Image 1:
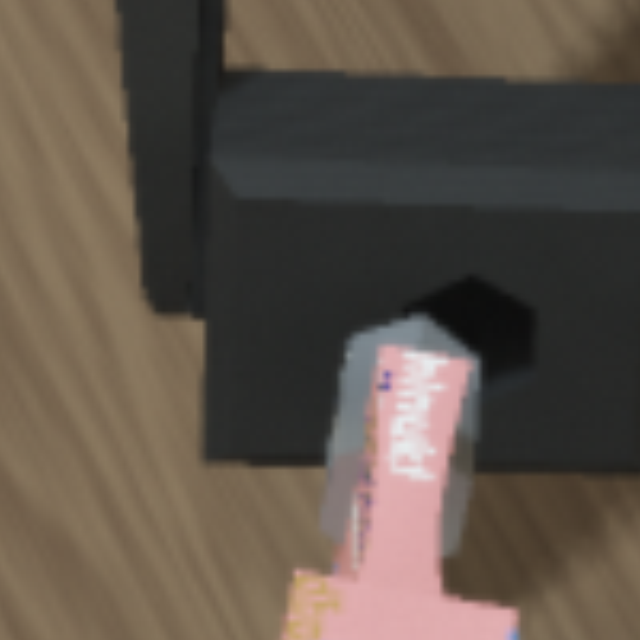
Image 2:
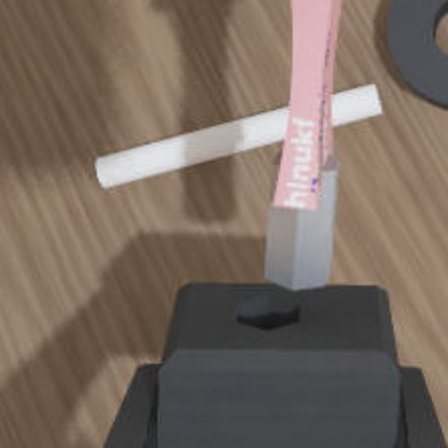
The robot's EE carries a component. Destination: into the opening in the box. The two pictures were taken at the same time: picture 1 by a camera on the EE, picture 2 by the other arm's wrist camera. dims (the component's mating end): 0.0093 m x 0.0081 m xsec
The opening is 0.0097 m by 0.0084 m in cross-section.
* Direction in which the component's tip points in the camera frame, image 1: [-0.04, -0.35, 0.94]
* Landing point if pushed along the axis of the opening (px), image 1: (409, 338)
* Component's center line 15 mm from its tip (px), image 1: (396, 498)
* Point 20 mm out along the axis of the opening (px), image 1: (469, 500)
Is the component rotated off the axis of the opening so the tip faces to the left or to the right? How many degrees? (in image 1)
2.0° right
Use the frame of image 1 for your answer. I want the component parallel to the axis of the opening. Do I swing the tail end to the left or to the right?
Right
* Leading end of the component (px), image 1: (408, 378)
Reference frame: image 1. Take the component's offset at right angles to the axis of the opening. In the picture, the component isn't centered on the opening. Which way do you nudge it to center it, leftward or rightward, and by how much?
Rightward, 4 mm
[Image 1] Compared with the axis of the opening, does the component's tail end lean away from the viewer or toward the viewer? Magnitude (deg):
0.1° toward
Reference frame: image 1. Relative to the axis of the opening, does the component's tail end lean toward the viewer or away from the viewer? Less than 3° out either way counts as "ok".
ok
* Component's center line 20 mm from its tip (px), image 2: (309, 130)
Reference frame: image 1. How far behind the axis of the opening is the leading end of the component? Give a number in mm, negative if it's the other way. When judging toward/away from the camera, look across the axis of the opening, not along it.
0
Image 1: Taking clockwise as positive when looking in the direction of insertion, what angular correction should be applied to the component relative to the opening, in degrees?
-8.8°
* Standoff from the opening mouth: 5 mm
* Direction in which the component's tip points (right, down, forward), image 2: [-0.09, 0.98, 0.20]
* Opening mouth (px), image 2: (267, 312)
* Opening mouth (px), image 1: (468, 343)
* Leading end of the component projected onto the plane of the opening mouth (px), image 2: (296, 313)
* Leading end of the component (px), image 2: (297, 275)
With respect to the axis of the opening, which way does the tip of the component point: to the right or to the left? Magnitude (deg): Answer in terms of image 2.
2.0° left
